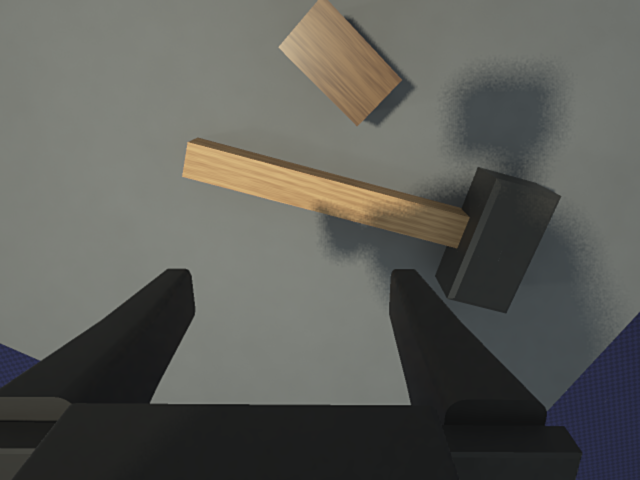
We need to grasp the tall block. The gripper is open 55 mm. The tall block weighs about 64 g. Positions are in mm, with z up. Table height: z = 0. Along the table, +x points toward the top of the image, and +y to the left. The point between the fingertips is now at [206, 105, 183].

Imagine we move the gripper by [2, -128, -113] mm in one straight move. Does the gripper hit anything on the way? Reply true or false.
false
